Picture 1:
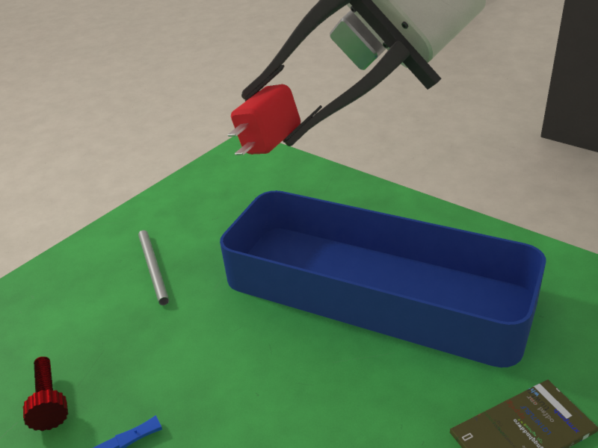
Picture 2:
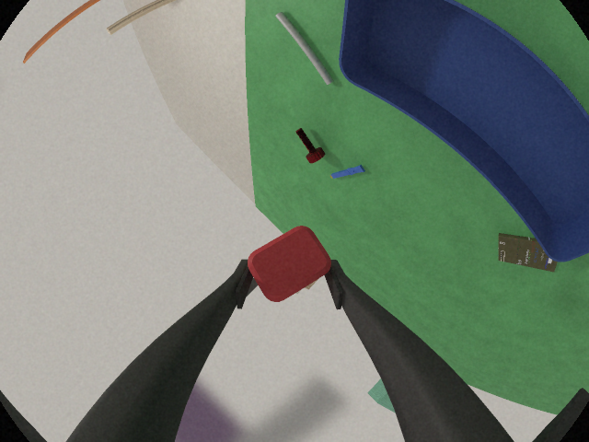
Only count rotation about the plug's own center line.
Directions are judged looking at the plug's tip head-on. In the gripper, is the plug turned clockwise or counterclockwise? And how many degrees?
Clockwise, 32°

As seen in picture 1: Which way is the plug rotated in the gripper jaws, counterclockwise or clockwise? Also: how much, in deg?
Clockwise, 32°

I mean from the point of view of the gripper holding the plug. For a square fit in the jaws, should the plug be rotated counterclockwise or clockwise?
Clockwise

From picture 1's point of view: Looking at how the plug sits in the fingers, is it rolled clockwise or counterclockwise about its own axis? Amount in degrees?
Clockwise, 32°
